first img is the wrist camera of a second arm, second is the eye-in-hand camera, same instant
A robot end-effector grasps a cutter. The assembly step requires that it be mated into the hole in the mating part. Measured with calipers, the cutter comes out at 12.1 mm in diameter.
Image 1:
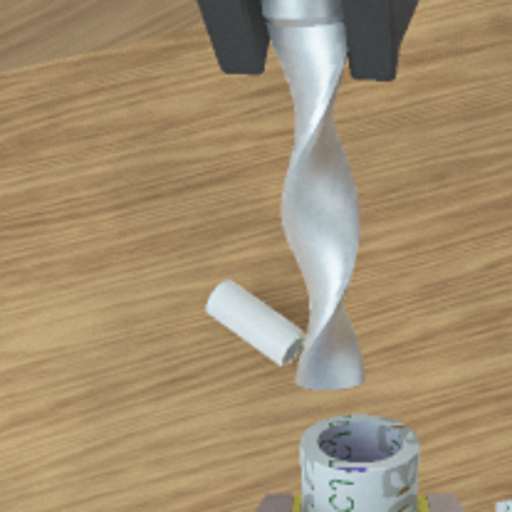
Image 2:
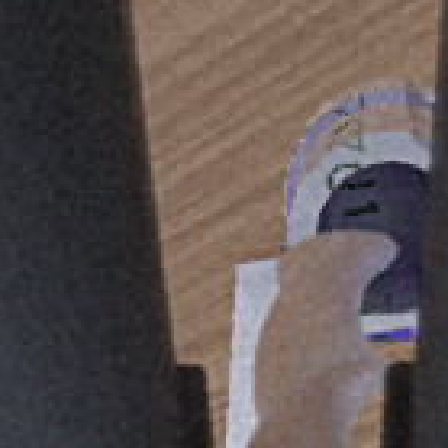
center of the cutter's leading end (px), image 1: [330, 380]
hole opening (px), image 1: [360, 441]
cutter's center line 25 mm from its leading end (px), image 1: [322, 248]
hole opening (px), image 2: [391, 239]
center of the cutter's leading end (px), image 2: [336, 258]
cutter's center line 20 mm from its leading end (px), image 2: [327, 335]
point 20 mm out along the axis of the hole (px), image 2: [391, 273]
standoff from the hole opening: 11 mm
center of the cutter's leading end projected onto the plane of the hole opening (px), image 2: [339, 239]
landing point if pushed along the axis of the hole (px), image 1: [331, 438]
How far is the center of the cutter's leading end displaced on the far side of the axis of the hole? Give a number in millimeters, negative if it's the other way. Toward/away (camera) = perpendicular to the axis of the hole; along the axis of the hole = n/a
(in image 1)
+1
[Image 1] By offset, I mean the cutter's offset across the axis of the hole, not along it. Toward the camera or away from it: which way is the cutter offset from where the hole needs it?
Away
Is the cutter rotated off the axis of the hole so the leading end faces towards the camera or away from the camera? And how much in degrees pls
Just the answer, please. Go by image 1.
9.7° away
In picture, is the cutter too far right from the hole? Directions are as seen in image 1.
No
